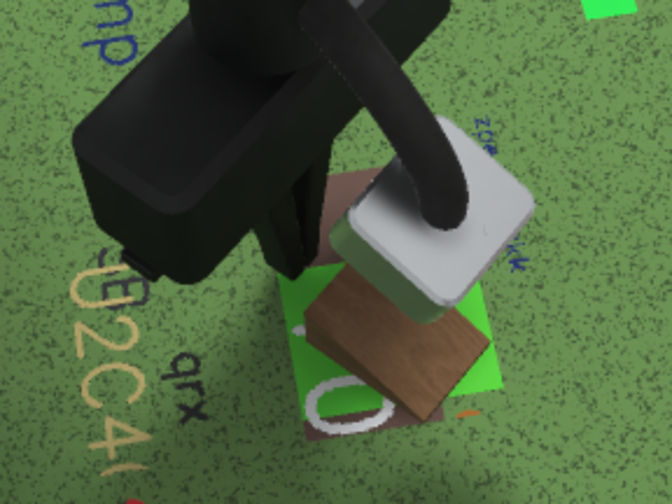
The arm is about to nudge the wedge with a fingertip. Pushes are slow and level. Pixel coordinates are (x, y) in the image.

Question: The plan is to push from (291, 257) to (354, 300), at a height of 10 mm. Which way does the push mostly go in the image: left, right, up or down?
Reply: right

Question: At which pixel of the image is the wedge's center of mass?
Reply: (383, 322)

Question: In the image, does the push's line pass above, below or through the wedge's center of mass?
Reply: Through it

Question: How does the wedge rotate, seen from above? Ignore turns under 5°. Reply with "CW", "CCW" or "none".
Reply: none
